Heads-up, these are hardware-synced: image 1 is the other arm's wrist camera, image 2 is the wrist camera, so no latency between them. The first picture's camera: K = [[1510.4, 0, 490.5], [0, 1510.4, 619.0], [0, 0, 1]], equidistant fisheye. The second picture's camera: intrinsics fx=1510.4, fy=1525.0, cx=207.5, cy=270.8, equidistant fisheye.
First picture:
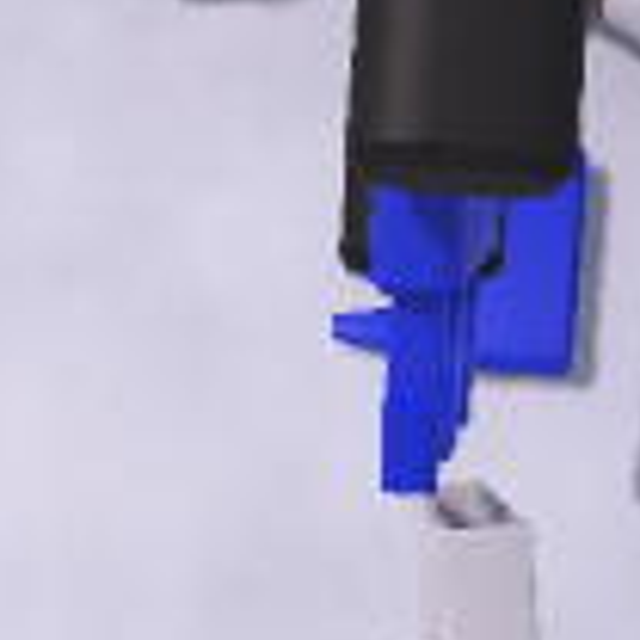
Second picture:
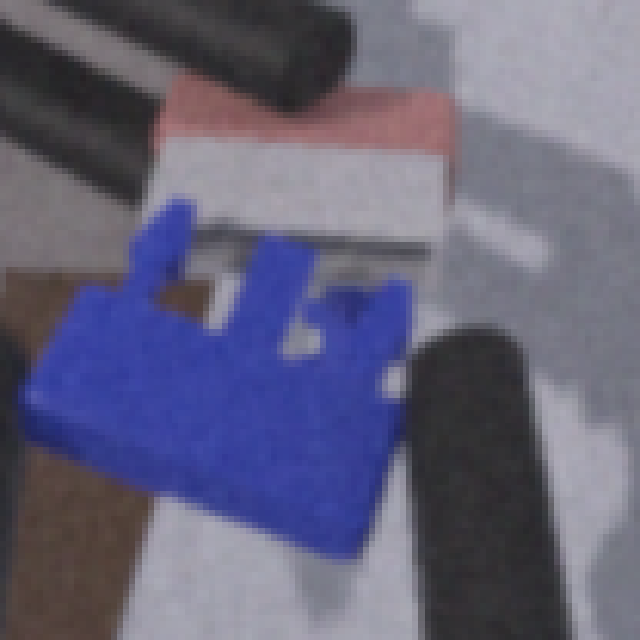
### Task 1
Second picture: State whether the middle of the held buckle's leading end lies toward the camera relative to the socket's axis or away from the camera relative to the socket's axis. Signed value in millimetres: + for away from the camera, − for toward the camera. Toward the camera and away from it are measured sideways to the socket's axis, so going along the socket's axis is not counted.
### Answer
-3.3
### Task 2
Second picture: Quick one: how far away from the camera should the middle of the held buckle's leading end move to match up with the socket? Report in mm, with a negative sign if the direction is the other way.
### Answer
+3.3
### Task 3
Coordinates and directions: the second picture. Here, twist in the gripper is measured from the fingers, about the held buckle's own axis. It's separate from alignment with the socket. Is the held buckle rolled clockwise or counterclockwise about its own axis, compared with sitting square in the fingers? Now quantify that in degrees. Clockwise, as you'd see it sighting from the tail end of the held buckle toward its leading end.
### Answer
Clockwise, 11°
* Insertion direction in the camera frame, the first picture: [0.07, 0.98, 0.21]
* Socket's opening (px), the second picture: (291, 254)
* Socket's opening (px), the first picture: (464, 502)
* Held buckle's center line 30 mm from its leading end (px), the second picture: (212, 431)
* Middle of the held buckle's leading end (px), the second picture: (288, 254)
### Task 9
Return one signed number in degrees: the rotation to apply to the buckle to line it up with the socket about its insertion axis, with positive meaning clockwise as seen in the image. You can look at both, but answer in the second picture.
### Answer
-12
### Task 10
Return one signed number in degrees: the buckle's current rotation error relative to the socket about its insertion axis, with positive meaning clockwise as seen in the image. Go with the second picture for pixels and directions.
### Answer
12
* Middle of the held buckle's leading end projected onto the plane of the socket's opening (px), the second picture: (292, 230)
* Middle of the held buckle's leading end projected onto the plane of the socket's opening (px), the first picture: (432, 505)
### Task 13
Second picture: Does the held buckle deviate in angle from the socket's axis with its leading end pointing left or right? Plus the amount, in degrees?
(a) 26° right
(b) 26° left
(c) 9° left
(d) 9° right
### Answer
d
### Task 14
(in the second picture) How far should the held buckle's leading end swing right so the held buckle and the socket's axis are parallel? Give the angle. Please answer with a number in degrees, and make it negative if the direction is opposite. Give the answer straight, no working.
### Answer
-9
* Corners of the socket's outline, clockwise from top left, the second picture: (151, 222), (435, 244), (431, 285), (151, 263)
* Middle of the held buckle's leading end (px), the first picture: (428, 453)
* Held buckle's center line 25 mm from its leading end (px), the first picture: (444, 210)
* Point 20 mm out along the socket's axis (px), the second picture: (276, 351)
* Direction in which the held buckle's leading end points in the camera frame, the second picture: [0.30, -0.61, 0.73]
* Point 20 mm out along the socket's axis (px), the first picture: (451, 309)
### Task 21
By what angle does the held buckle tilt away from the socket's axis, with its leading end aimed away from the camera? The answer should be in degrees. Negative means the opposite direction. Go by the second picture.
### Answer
-8
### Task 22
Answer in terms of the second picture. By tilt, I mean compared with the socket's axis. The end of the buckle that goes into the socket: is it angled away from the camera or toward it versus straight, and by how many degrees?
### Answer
Toward the camera, 8°
